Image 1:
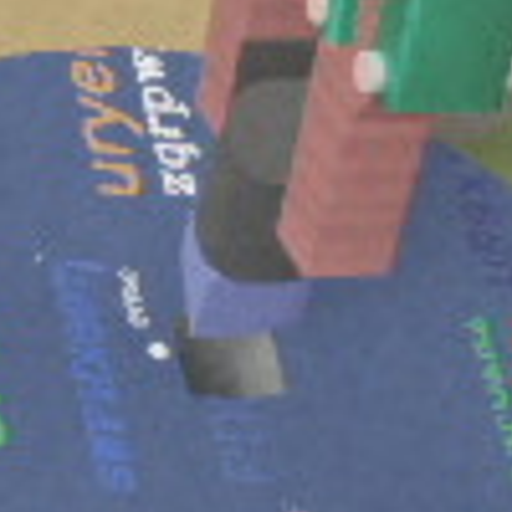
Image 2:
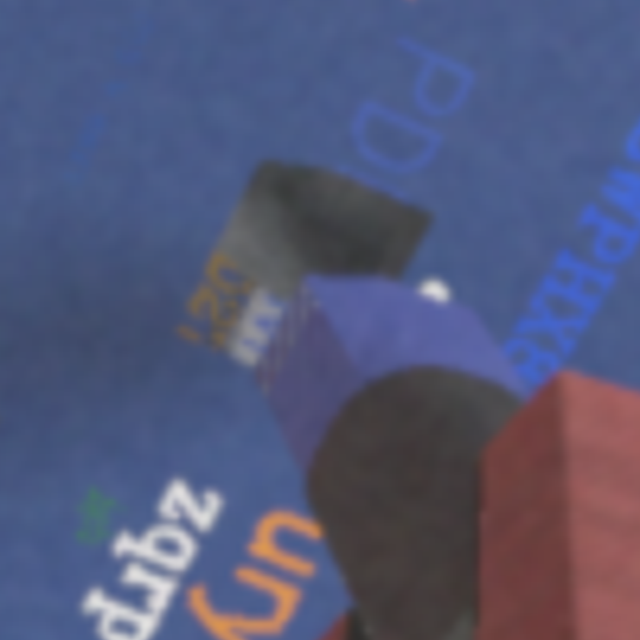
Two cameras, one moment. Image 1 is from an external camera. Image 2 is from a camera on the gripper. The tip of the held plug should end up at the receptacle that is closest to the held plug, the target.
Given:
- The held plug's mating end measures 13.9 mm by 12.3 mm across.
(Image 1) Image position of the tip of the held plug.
(240, 292)
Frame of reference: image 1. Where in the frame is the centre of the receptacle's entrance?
(228, 358)
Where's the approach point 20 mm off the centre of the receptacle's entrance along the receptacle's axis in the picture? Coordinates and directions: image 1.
(298, 264)
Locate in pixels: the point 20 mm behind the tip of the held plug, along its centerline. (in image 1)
(266, 215)
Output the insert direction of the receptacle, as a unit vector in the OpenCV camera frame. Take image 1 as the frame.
[-0.52, 0.66, 0.54]
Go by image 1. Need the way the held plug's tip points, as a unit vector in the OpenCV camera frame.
[-0.28, 0.56, 0.78]
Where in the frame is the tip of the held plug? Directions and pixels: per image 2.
(357, 349)
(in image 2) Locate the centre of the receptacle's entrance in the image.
(320, 241)
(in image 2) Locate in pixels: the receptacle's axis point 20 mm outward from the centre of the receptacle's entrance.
(292, 369)
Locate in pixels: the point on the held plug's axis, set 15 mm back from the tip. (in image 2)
(418, 454)
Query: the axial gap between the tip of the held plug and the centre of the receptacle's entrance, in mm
13
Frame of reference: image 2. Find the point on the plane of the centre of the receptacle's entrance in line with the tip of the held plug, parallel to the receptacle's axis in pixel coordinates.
(371, 268)
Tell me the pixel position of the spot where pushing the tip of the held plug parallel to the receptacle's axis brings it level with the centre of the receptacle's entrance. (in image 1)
(195, 353)
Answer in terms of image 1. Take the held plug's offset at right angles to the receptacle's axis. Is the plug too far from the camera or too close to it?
Too close to the camera, by 3 mm.
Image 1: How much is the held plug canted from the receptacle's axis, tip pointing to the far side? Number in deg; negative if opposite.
+19
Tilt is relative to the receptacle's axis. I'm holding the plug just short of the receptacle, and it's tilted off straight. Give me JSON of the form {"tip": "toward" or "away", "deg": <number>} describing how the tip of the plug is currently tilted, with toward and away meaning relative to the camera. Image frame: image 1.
{"tip": "away", "deg": 19}
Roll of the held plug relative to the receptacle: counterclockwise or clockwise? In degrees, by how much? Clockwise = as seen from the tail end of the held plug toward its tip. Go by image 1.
3° clockwise
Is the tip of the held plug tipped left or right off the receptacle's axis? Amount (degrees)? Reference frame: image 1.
8° right
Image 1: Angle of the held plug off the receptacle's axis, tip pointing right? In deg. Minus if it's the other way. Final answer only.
+8
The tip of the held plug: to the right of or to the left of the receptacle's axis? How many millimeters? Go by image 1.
4 mm left
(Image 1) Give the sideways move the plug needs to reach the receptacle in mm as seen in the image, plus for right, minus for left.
+4 mm
